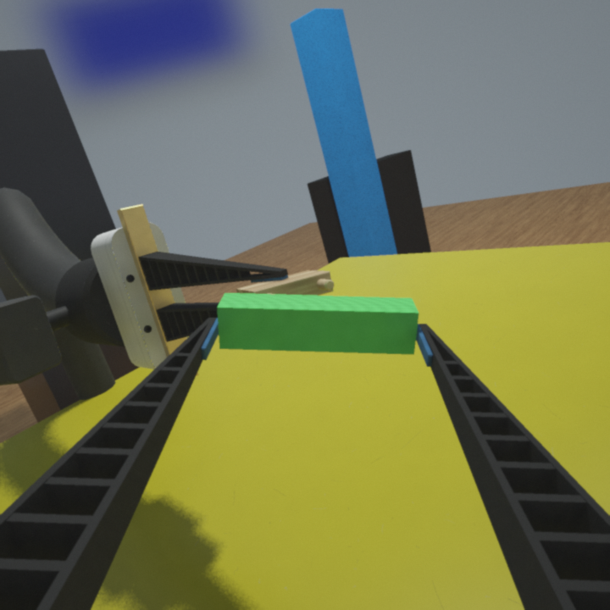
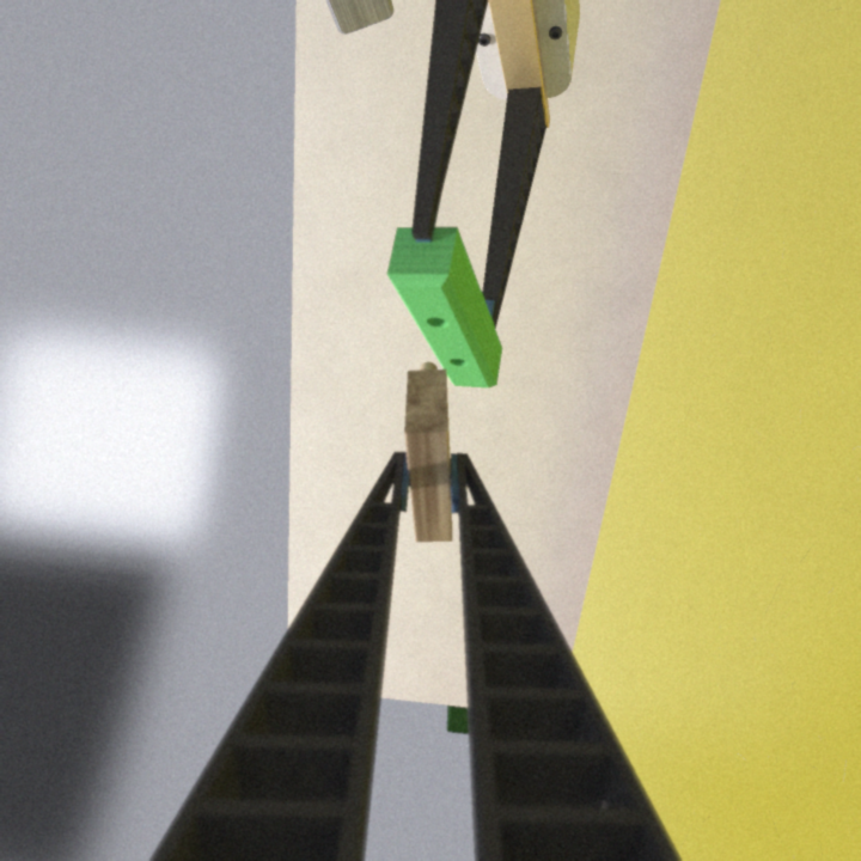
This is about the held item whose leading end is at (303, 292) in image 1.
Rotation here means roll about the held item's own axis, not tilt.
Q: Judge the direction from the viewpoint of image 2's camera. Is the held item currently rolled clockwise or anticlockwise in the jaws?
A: Anticlockwise
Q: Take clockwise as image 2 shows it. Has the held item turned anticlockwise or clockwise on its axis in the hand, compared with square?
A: Anticlockwise
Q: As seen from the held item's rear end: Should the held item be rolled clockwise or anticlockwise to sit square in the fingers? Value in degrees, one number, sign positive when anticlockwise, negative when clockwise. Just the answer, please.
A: -4.0
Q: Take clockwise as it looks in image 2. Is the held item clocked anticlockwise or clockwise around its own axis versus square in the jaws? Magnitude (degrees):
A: 4.0° anticlockwise
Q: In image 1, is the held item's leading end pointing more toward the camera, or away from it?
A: Toward
